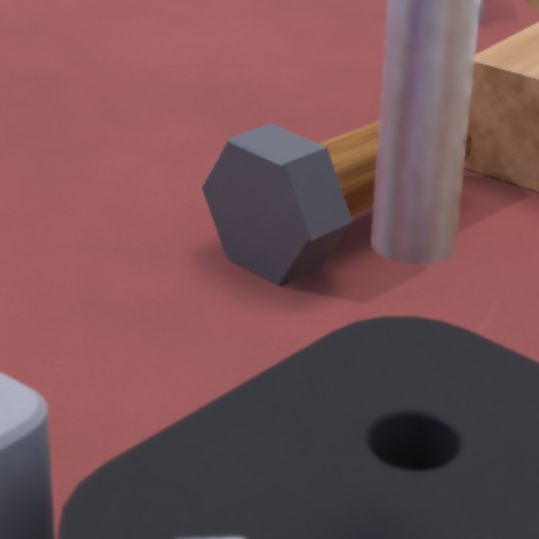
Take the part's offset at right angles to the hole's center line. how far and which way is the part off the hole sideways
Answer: 1.9 mm left
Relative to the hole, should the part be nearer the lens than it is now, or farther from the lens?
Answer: Farther
